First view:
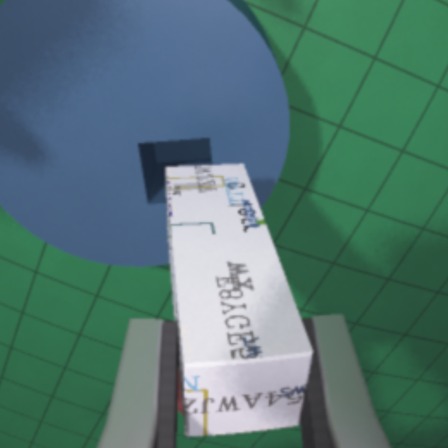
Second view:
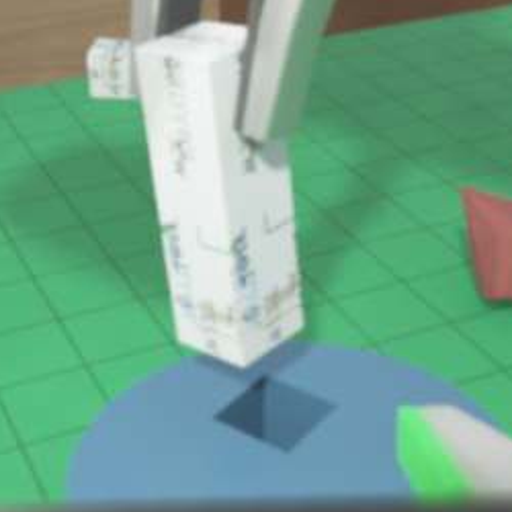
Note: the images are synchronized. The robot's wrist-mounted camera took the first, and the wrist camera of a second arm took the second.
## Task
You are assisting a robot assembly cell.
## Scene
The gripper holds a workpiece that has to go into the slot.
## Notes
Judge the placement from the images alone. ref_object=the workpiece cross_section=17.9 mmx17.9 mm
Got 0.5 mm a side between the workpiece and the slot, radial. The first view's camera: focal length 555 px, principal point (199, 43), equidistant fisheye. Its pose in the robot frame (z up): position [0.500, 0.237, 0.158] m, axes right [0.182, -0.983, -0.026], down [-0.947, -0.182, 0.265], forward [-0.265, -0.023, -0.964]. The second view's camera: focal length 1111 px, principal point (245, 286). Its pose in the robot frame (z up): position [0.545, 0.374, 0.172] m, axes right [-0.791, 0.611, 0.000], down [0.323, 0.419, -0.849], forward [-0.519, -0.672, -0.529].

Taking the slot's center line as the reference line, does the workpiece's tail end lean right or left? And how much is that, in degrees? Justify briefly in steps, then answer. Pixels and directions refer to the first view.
Leading end at (204, 198)
50 mm back along its center line: (235, 348)
If it were straight, that would be at (198, 353)
The difference has a component of 36.5 px right
At about 6.21 px/mm, that's 36.5 / 6.21 = 5.9 mm
Its tail end leans asin(5.9 / 50) = 7° that way, so its leading end points left
Answer: right, 7°
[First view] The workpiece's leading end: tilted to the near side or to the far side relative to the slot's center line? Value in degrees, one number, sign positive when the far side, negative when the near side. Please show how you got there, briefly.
Leading end at (204, 198)
50 mm back along its center line: (235, 348)
If it were straight, that would be at (198, 353)
The difference has a component of 5.6 px to the near side
At about 4.05 px/mm, that's 5.6 / 4.05 = 1.4 mm
Its tail end leans asin(1.4 / 50) = 2° that way, so its leading end points to the far side
Answer: +2
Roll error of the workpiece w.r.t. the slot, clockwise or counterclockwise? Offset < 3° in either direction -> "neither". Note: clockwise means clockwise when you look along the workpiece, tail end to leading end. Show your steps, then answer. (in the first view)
Across its leading end, its midline runs from (168, 199) to (240, 196)
Matched to the slot, that would run from (168, 202) to (240, 193)
So it's rolled about 6° clockwise
Answer: clockwise
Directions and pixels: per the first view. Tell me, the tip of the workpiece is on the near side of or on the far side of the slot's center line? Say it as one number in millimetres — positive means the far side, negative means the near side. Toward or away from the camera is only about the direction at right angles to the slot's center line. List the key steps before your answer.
The first view: leading end at (204, 198), slot at (177, 172)
The second view: leading end at (241, 335), slot at (275, 411)
Let g be the gap along the axis, d the offset away from the first view's camera, and s the offset to the right in the first view
s ≈ 7.2 mm
In the first view it looks 5.4 mm out along the axis: 0.48 g + 0.87 d - 0.04 s = 5.4
In the second view it looks 15.3 mm out along the axis: 0.78 g + 0.44 d + 0.43 s = 15.3
Solving: g = 17.4 mm, d = -3.0 mm
Answer: -3.0
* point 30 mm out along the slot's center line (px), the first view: (169, 236)
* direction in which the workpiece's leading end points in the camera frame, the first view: [-0.09, -0.25, 0.96]
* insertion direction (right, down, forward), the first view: [0.03, -0.26, 0.96]
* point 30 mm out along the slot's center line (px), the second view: (277, 290)
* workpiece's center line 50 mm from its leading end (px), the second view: (212, 99)
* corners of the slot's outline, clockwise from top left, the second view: (211, 418), (264, 374), (338, 405), (287, 453)
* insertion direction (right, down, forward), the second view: [0.00, 0.85, 0.53]
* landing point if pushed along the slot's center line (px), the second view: (241, 402)
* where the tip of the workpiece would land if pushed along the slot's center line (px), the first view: (205, 164)
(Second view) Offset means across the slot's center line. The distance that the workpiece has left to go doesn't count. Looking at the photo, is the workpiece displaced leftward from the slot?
Yes
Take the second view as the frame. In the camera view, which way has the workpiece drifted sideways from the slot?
To the left
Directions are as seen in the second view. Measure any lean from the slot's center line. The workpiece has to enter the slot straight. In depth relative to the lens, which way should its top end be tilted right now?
Toward the lens
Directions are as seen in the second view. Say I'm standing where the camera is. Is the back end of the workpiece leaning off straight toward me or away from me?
Away
